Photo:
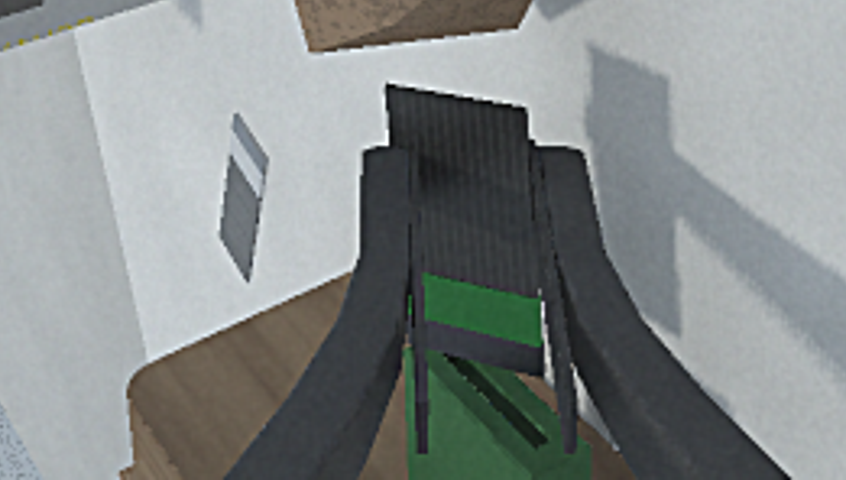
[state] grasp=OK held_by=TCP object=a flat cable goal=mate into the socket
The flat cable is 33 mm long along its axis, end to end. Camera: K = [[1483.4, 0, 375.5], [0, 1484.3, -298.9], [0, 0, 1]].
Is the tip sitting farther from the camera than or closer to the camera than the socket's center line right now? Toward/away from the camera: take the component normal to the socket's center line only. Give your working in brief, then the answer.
Tip at (474, 357), socket at (493, 393)
Gap along the axis ≈ 2.4 mm
Pushed straight in, it lands at (475, 375)
Its miss has a component of 17.5 px farther from the camera
Scale that way ≈ 6.51 px/mm
Offset = 17.5 / 6.51 = 2.7 mm
=> farther
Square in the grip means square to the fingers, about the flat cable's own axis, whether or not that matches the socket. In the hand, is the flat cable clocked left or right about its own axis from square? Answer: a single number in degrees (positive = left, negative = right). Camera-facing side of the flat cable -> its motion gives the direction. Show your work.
Across its tip, its midline runs from (408, 340) to (544, 375)
Square in the fingers, that would run from (401, 363) to (548, 352)
So it's rolled about 27° left
=> 27
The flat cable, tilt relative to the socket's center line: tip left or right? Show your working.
Tip at (474, 357)
30 mm back along its center line: (455, 119)
If it were straight, that would be at (471, 128)
The difference has a component of 15.2 px left
At about 9.24 px/mm, that's 15.2 / 9.24 = 1.6 mm
Its tail end leans asin(1.6 / 30) = 3° that way, so its tip points right
=> right
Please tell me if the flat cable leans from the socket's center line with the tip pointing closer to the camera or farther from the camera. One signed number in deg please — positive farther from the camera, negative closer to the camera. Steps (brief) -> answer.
If it were straight, the flat cable would be seen about 49° from end-on
It's seen about 53° from end-on
Its tail end leans 53 - 49 = 4° farther from the camera, so its tip points closer to the camera
=> -4
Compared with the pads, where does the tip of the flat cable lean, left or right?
right
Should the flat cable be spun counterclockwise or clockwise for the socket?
Clockwise
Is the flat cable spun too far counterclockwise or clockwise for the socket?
Counterclockwise
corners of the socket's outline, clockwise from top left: (441, 351), (454, 344), (549, 438), (536, 446)
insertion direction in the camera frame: [0.03, 0.95, 0.30]
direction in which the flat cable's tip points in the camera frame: [0.08, 0.97, 0.23]
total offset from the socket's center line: 3.4 mm
